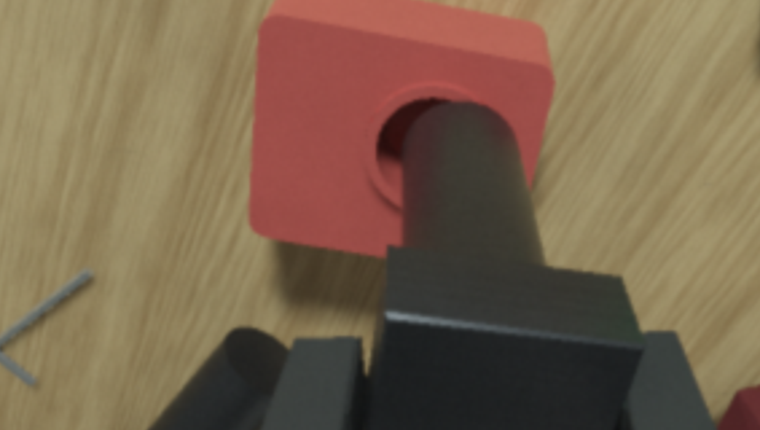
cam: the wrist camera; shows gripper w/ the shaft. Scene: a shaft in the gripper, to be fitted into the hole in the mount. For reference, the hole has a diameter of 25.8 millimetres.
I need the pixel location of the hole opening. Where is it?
(433, 154)
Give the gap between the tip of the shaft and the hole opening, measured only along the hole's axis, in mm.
6.7 mm
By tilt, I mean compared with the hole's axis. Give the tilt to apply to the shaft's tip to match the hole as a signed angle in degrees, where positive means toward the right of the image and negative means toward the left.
+3°
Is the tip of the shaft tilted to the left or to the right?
The tip is tilted to the left.
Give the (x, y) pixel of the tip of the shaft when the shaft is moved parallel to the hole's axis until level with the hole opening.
(460, 145)
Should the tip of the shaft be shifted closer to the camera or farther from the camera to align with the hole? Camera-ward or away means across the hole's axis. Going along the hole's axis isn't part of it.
farther
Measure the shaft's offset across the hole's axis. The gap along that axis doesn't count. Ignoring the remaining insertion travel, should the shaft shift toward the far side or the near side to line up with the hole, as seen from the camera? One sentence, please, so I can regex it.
It should shift toward the far side.
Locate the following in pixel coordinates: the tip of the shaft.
(460, 157)
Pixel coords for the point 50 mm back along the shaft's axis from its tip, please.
(475, 281)
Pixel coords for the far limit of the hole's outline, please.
(431, 206)
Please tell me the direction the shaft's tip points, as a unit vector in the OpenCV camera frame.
[-0.06, -0.60, 0.80]
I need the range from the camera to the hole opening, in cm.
21.4 cm
